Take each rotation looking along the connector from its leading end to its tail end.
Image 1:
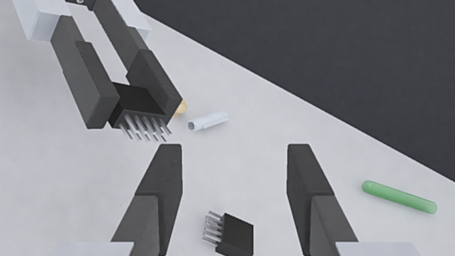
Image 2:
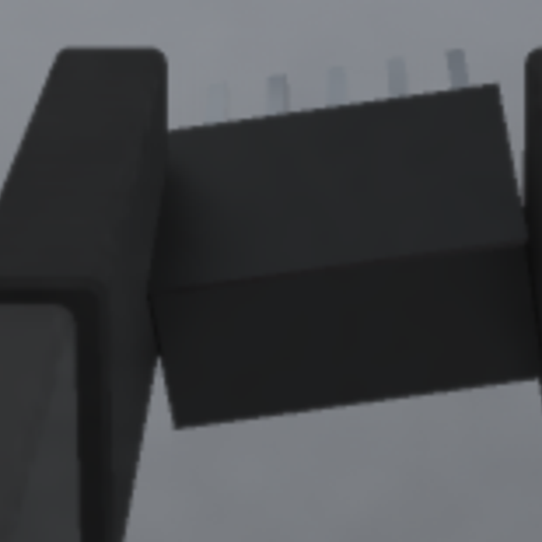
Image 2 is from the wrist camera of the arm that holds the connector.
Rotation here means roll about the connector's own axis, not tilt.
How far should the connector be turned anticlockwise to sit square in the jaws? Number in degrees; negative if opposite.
+8.6
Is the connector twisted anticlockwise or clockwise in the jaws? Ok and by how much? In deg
Clockwise, 8.6 deg
